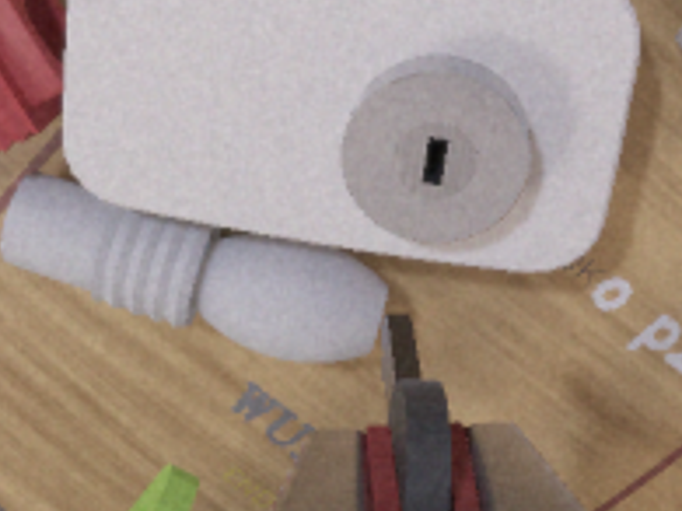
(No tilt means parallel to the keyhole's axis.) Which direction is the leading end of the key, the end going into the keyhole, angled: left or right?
left
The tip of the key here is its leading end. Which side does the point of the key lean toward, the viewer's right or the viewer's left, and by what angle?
The viewer's left, 9°
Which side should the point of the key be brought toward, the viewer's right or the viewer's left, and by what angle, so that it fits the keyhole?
The viewer's right, 9°
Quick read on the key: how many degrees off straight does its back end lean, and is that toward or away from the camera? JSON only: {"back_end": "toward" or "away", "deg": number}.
{"back_end": "toward", "deg": 4}
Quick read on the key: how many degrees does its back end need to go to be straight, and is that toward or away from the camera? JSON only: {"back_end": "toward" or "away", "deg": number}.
{"back_end": "away", "deg": 4}
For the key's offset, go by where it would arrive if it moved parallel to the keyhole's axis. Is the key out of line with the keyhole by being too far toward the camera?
Yes
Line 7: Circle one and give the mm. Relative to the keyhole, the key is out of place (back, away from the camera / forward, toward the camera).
Forward, toward the camera, 2.6 mm
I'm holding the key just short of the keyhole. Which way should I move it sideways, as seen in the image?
Right.
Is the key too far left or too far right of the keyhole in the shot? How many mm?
Left, 1.9 mm
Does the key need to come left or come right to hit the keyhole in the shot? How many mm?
Right, 1.9 mm
